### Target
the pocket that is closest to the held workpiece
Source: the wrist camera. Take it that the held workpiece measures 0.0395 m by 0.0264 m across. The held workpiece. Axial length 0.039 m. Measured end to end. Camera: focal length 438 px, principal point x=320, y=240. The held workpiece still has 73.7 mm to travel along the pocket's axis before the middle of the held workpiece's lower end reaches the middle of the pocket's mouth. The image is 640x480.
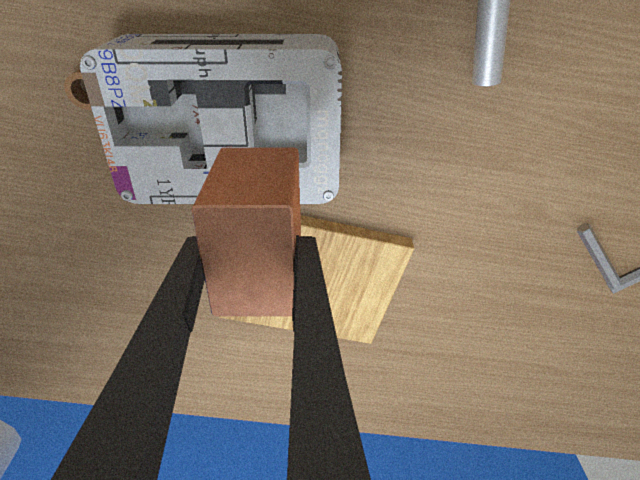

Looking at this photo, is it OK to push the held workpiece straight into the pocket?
Yes. It's lined up and straight, so slide it straight in.
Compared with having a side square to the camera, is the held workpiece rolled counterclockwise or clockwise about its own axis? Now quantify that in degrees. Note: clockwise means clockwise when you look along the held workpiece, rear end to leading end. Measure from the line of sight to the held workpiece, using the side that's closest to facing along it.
counterclockwise, 14.9°
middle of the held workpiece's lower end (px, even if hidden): x=263, y=199
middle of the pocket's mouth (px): x=279, y=126
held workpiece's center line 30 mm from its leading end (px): x=252, y=247
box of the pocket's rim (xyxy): [248, 85, 307, 164]
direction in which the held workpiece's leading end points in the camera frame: [0.00, -0.56, 0.83]
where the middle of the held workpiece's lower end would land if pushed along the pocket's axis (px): x=279, y=126
